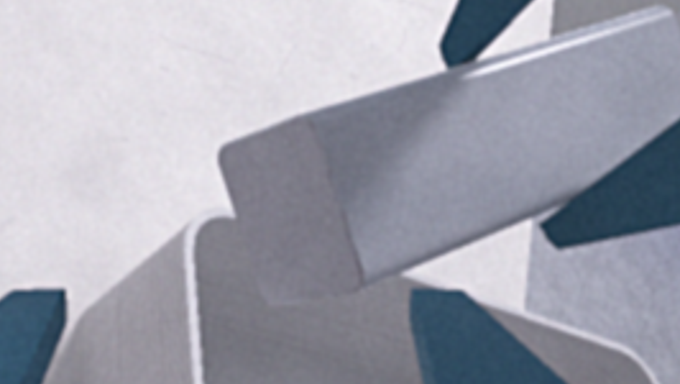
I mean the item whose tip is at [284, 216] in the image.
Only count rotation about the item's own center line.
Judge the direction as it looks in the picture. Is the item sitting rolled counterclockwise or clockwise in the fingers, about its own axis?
Clockwise
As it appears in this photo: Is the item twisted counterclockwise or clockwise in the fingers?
Clockwise
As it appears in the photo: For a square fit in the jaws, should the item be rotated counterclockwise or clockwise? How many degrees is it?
Counterclockwise, 17°
